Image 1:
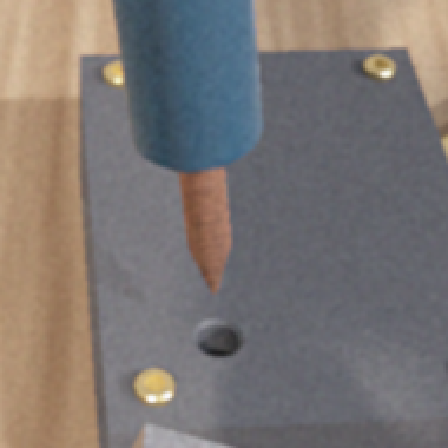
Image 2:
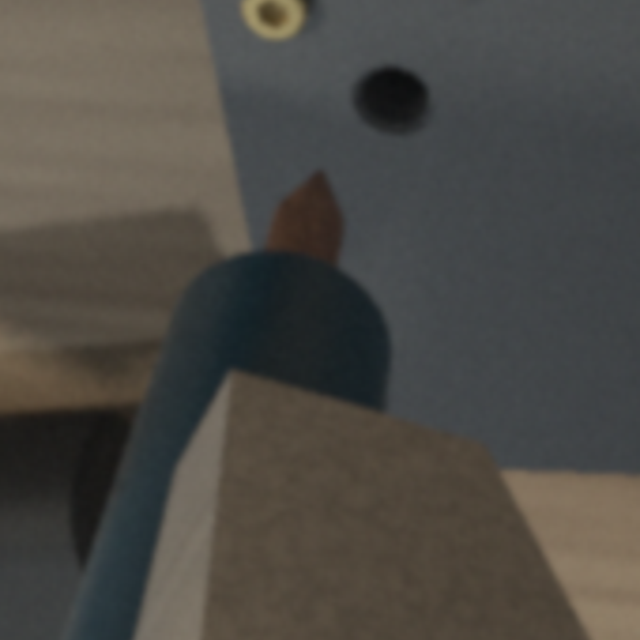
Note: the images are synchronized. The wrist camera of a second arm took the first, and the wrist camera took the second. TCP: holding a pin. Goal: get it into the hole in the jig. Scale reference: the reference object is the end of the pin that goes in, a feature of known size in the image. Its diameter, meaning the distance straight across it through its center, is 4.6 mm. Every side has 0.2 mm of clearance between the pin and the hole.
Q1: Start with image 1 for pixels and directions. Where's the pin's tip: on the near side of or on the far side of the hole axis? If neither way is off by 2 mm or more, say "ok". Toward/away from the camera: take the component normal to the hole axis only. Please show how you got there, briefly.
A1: Image 1: tip at (214, 291), hole at (218, 338)
Image 2: tip at (320, 174), hole at (393, 99)
Let g be the gap along the axis, d the offset away from image 1's camera, and s the offset to the right in image 1
s ≈ -1.1 mm
In image 1 it looks 4.9 mm out along the axis: 0.64 g + 0.77 d = 4.9
In image 2 it looks -3.2 mm across the axis (right is positive): 0.99 d + 0.15 s = -3.2
Solving: g = 11.3 mm, d = -3.1 mm
=> Near side
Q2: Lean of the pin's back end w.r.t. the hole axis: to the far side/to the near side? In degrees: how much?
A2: Far side, 4°
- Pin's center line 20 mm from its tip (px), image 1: (198, 141)
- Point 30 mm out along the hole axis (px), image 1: (242, 144)
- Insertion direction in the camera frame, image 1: [-0.04, 0.68, 0.73]
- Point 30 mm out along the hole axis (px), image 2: (307, 385)
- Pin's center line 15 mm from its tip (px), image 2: (292, 290)
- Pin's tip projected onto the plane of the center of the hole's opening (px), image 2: (352, 80)
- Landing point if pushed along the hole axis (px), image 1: (206, 357)
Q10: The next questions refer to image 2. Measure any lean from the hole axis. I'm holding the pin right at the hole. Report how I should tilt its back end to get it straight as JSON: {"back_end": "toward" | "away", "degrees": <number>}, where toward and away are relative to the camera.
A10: {"back_end": "away", "degrees": 10}
